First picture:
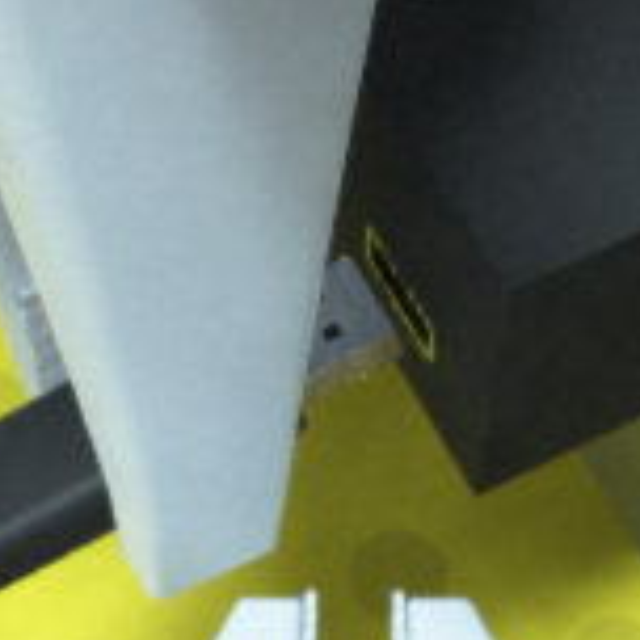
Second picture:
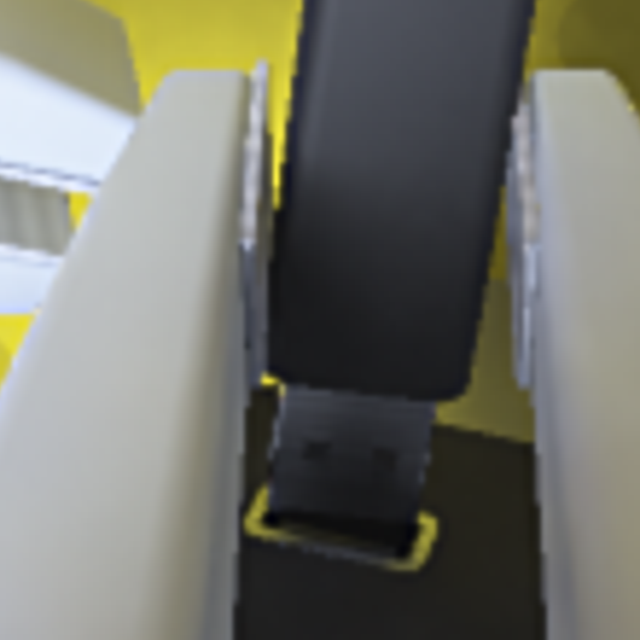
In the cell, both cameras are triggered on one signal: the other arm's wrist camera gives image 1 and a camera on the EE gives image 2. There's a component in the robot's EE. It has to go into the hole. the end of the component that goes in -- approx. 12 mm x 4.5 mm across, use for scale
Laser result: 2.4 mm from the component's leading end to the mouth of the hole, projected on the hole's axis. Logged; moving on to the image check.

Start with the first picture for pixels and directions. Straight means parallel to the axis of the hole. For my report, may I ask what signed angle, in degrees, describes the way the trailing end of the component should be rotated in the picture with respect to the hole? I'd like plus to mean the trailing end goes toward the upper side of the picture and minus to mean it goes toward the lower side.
+3°

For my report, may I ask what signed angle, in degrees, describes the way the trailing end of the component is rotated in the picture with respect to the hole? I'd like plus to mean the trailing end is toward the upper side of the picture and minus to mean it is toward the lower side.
-3°

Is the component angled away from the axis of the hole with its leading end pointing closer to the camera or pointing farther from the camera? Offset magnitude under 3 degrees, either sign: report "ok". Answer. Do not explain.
closer

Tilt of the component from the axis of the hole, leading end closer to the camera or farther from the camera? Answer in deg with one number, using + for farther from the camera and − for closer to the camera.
-9

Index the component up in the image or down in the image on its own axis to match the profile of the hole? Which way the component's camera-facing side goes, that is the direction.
down
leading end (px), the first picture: [379, 303]
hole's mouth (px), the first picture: [399, 293]
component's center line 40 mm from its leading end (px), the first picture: [31, 486]
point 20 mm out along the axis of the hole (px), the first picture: [221, 374]
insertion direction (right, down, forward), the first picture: [0.89, -0.44, 0.15]
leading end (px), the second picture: [341, 502]
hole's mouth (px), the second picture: [341, 525]
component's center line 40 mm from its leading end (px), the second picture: [414, 28]
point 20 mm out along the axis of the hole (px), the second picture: [355, 322]
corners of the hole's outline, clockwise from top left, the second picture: [276, 488], [425, 524], [408, 563], [256, 526]
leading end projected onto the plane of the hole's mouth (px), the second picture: [339, 525]
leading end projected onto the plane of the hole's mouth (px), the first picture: [400, 293]

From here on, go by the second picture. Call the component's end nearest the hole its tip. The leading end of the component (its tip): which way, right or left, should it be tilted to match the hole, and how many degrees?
Right, 4°
